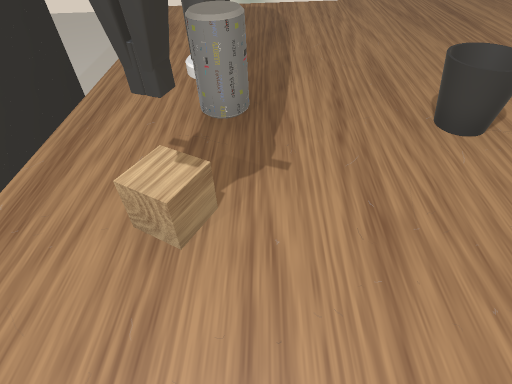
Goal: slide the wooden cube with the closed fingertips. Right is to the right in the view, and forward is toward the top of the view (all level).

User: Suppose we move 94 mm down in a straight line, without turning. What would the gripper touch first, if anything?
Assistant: The wooden cube
